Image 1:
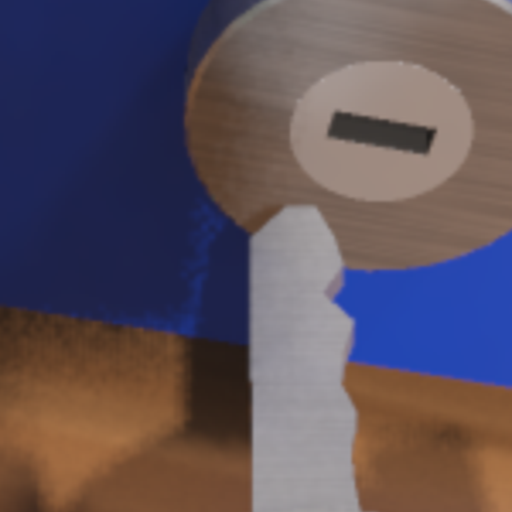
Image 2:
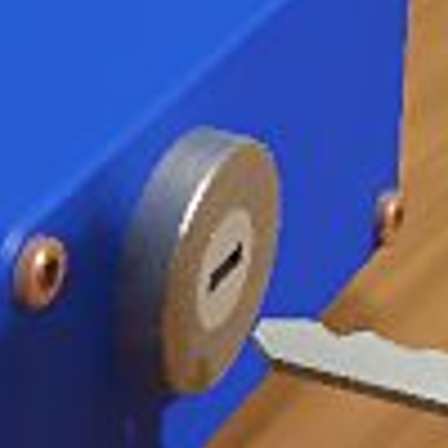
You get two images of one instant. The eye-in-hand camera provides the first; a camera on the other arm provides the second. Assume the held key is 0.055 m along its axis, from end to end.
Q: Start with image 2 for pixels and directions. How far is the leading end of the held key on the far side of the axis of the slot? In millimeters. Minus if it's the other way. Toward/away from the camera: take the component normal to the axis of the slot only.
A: -2.3
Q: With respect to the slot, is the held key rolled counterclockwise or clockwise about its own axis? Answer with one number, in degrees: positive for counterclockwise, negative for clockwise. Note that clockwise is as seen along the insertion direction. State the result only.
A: 13.1
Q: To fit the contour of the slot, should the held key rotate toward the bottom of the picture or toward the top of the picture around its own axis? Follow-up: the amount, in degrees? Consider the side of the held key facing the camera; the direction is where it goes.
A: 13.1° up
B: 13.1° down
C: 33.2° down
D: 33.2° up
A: A
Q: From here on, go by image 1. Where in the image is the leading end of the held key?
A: (300, 217)
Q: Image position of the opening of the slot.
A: (381, 132)
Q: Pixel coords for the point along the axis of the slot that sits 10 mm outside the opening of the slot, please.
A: (384, 231)
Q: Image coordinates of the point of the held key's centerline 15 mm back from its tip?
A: (304, 377)
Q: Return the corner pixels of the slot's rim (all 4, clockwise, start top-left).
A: (334, 110), (437, 128), (427, 155), (325, 137)
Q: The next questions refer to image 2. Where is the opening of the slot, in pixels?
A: (224, 268)
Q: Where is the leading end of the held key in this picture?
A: (257, 333)
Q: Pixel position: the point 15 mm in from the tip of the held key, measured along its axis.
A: (391, 369)
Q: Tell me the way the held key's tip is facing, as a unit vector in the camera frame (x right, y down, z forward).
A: [-0.94, -0.19, 0.29]
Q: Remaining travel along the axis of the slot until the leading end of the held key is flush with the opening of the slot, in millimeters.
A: 6.4 mm
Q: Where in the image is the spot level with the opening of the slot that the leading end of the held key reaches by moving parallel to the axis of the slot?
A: (202, 318)
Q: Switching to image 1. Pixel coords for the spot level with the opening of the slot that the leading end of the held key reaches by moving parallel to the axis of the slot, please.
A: (300, 155)
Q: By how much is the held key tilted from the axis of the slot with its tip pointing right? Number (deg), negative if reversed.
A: -1.2
